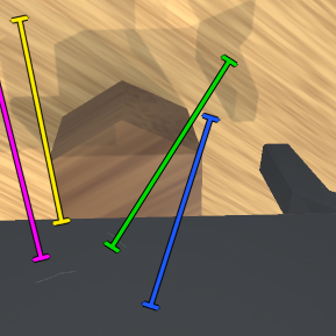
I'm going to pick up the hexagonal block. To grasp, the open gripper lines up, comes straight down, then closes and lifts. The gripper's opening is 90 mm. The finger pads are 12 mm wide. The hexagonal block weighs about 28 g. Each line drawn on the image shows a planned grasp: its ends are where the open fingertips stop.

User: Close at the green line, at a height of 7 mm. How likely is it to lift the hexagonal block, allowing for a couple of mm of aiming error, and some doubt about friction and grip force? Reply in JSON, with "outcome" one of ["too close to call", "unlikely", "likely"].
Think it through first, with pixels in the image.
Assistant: Open fingertips: [111, 246] and [229, 60]
Way in: clear.
The fingers overlap it by 20 mm from their tips.
Width at the pads: 44 mm
Once gripped, the pads press on it head-on.
Weight: about 28 g
Center of mass: [127, 165], 14 mm horizontally from the middle of where it's gripped
The pads can hold that.
Answer: {"outcome": "likely"}
